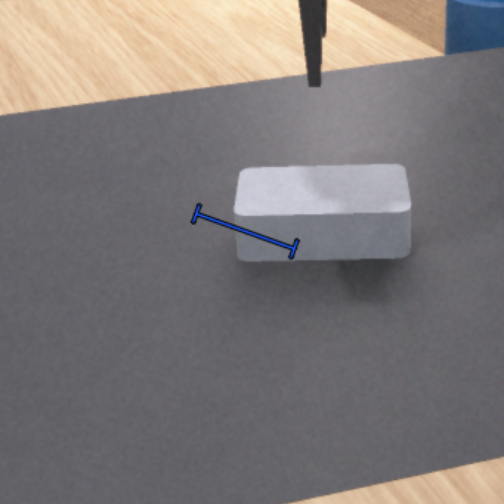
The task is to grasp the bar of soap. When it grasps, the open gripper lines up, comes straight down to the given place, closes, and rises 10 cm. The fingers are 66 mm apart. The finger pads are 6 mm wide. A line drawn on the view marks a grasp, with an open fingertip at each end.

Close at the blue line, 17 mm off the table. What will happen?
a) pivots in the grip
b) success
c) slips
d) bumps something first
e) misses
c
